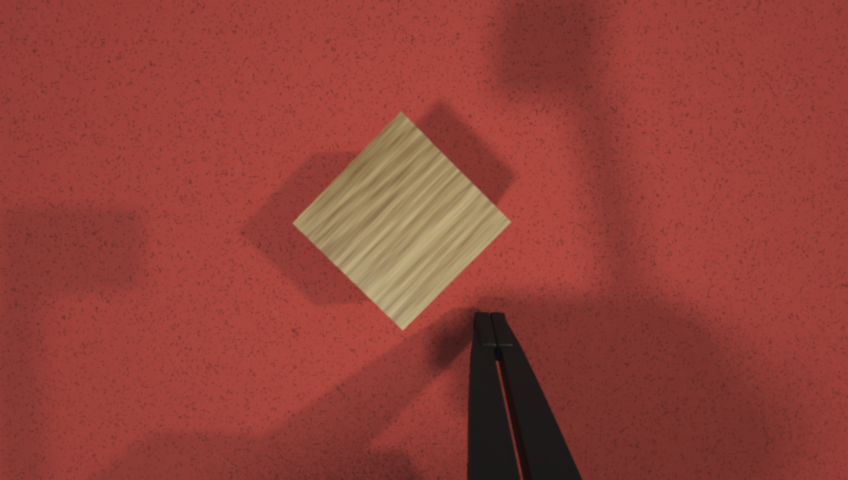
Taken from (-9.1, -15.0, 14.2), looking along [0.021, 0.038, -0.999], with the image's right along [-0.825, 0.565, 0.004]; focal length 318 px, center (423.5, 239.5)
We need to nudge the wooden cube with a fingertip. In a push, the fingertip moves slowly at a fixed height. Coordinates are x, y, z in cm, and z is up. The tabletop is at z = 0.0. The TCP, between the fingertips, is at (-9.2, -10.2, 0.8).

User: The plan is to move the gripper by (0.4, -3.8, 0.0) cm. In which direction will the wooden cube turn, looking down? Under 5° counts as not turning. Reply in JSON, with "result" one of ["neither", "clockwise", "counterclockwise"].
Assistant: {"result": "neither"}
